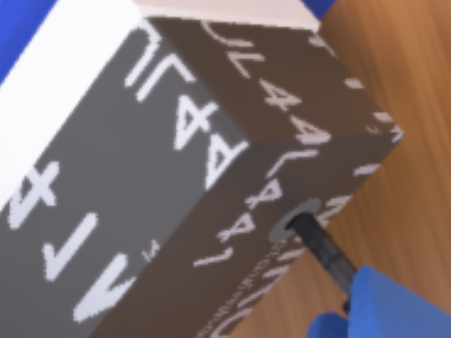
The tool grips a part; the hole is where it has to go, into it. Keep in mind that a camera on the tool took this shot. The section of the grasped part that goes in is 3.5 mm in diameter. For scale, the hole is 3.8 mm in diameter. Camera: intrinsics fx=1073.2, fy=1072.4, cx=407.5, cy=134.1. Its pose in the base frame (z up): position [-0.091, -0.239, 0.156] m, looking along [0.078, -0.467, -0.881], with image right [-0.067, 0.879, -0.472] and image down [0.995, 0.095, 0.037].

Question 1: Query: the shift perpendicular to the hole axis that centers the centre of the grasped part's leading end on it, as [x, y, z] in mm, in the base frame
[0.6, -0.5, 0.1]
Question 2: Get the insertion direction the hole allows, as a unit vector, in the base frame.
[-0.64, -0.76, 0.00]
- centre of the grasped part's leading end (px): (299, 217)
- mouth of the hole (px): (295, 220)
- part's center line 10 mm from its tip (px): (342, 271)
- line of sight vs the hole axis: 72°
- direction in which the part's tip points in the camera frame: [-0.63, -0.72, 0.31]
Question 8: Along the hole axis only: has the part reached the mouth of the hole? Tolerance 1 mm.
yes
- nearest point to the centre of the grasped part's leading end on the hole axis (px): (295, 221)
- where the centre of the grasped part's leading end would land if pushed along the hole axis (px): (298, 216)
